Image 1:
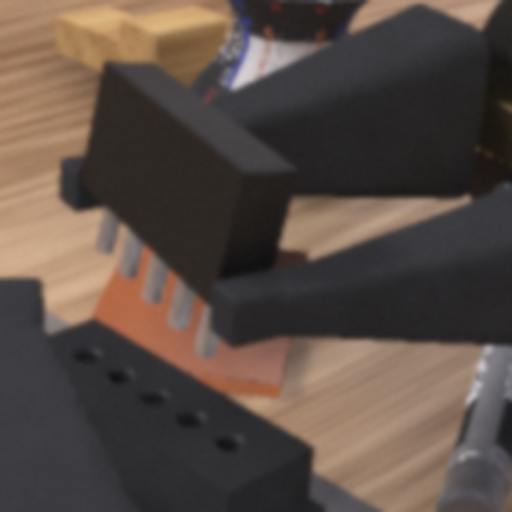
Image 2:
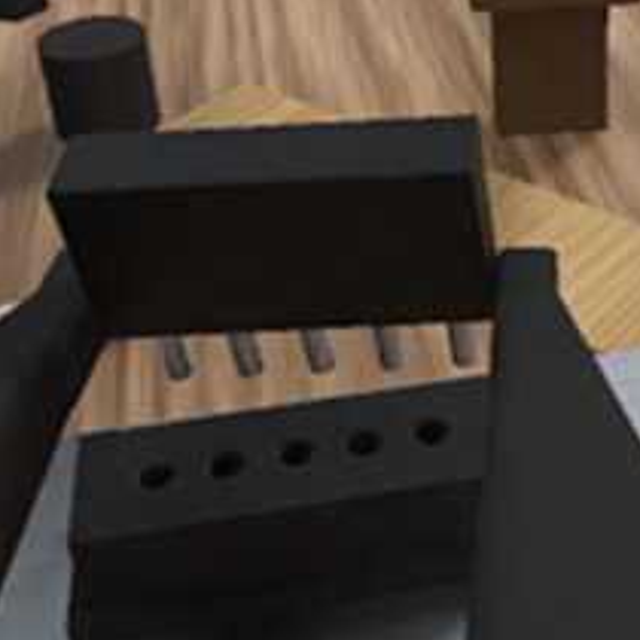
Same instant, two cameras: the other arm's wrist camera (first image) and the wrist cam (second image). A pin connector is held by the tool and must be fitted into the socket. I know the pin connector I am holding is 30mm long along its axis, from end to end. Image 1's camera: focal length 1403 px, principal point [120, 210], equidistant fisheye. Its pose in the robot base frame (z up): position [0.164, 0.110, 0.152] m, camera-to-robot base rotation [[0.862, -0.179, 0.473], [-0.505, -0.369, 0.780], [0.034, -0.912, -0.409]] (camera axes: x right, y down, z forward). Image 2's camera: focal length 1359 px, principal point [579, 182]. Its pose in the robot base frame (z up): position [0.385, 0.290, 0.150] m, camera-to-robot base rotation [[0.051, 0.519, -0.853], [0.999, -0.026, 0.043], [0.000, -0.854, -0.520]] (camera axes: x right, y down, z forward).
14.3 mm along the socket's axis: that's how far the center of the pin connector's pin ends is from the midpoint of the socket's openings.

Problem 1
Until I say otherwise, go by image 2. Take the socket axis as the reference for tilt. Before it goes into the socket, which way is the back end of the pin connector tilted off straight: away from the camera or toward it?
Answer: The back end is tilted 7° toward the camera.
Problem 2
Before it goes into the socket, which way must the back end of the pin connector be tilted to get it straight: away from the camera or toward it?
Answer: The back end must be tilted 7° away from the camera.
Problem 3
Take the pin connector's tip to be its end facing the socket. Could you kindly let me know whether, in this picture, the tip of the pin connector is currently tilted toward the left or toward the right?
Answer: The tip is tilted toward the right.
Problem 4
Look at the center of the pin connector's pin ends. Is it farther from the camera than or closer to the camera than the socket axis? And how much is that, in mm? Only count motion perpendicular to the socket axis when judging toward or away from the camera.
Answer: Closer, 2.6 mm
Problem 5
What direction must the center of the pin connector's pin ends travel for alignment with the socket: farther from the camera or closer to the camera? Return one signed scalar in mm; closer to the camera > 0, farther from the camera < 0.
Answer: -2.6
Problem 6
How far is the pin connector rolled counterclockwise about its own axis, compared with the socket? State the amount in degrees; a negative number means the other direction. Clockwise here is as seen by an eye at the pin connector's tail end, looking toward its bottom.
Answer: -13
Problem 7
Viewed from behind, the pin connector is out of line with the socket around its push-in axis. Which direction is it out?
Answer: Clockwise
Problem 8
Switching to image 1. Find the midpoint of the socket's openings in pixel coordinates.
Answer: [154, 396]
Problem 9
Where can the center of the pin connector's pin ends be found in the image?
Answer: [152, 298]
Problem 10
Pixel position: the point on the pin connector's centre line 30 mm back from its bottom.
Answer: [194, 113]
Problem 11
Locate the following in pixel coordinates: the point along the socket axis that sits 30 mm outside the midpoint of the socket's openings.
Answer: [164, 217]
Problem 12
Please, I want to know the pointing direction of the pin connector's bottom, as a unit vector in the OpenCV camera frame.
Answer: [-0.19, 0.90, 0.39]
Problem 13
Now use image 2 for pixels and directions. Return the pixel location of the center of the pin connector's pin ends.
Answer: [322, 364]
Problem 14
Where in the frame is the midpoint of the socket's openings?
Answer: [295, 452]
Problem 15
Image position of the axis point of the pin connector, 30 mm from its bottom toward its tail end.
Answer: [265, 154]
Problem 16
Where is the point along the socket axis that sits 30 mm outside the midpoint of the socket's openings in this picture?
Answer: [264, 239]
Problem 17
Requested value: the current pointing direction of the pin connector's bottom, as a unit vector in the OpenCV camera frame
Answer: [0.06, 0.77, 0.64]
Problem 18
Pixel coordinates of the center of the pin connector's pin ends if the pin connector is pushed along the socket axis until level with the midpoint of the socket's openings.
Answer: [334, 460]
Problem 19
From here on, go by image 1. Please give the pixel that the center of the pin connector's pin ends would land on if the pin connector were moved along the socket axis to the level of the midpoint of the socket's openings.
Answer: [147, 379]
